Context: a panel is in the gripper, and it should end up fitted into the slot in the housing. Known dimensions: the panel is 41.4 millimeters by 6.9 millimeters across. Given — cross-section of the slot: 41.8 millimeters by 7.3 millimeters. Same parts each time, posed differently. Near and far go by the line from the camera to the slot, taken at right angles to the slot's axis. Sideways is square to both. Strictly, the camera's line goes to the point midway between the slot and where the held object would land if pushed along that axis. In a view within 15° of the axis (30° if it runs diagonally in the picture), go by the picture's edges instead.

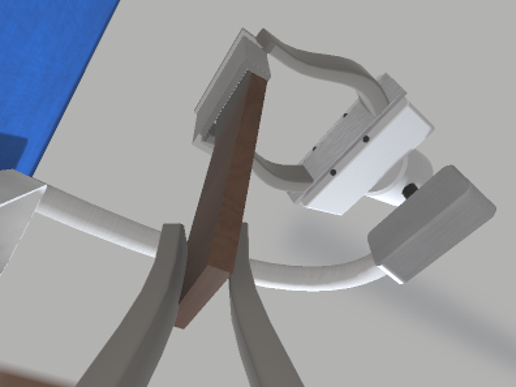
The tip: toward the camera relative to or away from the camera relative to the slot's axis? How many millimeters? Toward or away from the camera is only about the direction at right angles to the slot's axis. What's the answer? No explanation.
Toward, 5.3 mm
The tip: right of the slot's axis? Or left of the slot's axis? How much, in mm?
Right, 4.2 mm
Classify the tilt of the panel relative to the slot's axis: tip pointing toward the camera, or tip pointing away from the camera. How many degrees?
Toward, 11°
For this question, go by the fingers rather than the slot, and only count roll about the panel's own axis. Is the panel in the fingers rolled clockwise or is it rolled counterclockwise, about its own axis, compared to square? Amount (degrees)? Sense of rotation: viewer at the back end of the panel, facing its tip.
Clockwise, 25°
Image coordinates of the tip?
(238, 116)
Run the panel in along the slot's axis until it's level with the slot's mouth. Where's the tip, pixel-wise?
(238, 101)

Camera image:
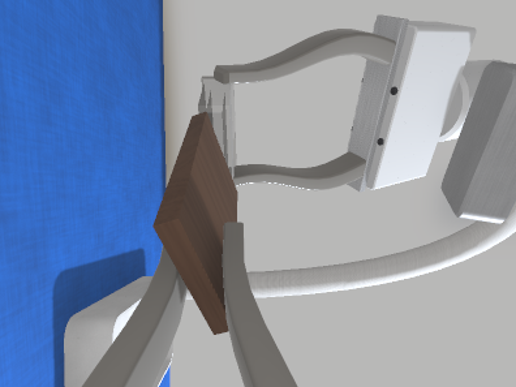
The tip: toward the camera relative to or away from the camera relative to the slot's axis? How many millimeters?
Toward, 2.4 mm
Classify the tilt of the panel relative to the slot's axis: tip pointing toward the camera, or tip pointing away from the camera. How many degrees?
Away, 3°
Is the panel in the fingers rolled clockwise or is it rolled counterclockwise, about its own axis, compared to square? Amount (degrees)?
Counterclockwise, 18°
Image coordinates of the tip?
(216, 156)
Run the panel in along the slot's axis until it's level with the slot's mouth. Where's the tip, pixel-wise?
(216, 151)

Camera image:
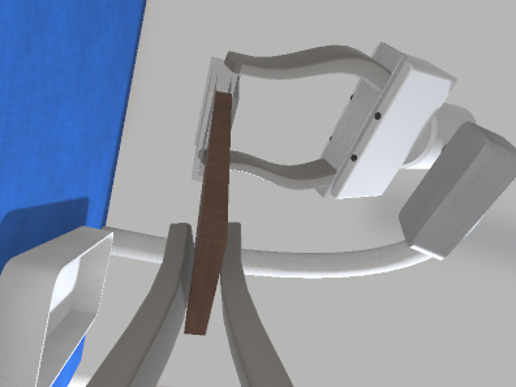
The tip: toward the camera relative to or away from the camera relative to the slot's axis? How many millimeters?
Toward, 9.6 mm
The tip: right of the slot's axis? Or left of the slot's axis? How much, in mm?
Right, 1.3 mm
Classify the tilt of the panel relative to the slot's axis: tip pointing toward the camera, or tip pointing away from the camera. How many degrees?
Toward, 1°
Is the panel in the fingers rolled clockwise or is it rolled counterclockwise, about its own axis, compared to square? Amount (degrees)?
Clockwise, 12°
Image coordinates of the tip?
(216, 137)
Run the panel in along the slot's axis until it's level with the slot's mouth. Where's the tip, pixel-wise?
(217, 124)

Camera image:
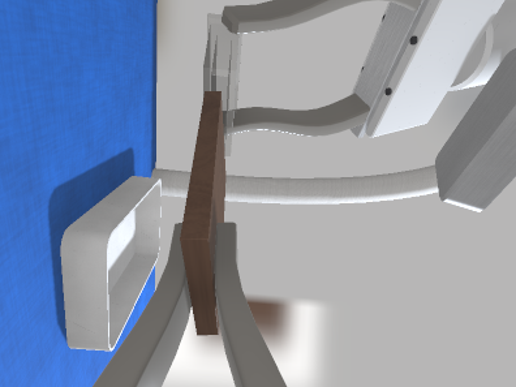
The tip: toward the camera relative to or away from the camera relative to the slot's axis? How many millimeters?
Toward, 0.1 mm
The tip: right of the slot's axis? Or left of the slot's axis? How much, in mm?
0.0 mm
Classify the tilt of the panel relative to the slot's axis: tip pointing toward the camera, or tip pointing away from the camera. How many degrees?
Away, 13°
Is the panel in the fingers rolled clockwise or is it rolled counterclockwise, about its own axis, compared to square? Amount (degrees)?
0°
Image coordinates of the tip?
(216, 137)
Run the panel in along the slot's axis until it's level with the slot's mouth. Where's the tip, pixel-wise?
(218, 116)

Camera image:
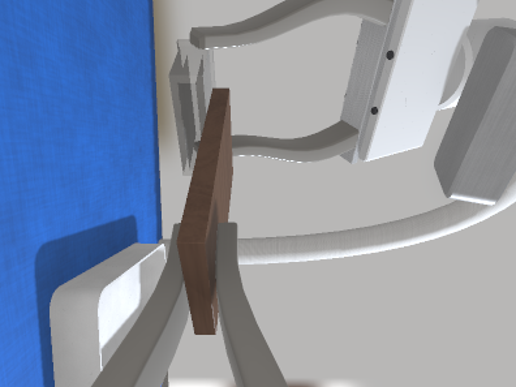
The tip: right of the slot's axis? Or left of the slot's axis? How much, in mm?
Right, 14.1 mm
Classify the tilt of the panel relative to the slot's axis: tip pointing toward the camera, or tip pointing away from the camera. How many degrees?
Toward, 2°
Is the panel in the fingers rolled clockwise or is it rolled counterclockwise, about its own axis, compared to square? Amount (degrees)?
0°
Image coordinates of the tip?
(223, 133)
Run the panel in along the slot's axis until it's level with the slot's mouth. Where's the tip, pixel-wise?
(224, 131)

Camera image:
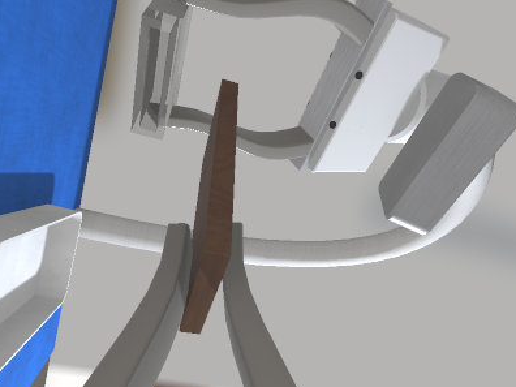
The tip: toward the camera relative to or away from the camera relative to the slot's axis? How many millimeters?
Away, 7.3 mm
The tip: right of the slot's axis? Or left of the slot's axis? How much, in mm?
Right, 30.2 mm
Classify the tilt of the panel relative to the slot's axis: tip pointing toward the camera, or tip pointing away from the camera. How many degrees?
Toward, 5°
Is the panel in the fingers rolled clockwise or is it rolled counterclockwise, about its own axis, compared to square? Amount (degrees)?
Clockwise, 16°
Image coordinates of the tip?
(219, 125)
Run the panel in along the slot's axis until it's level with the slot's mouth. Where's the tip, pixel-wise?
(219, 122)

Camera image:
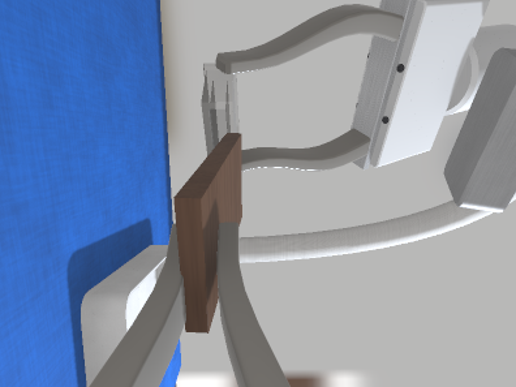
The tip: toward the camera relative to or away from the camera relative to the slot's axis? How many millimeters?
Away, 7.2 mm
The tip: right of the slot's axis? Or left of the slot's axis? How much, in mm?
Right, 7.2 mm
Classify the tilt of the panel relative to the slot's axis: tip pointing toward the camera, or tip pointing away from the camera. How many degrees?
Away, 18°
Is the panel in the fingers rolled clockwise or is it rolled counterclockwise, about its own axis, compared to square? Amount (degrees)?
Clockwise, 1°
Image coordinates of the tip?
(234, 177)
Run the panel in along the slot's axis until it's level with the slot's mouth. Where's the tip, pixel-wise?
(235, 163)
